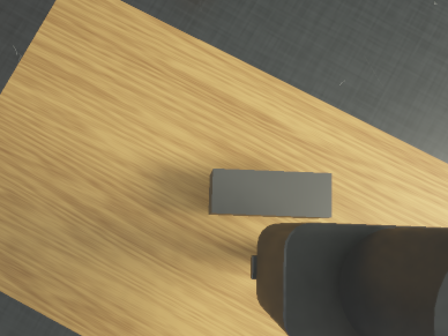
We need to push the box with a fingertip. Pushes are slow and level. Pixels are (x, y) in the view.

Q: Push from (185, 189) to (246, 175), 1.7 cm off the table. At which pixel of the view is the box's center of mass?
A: (266, 195)

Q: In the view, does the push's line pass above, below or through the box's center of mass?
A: Above it

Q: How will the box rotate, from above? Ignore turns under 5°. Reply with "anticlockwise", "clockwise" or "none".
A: clockwise
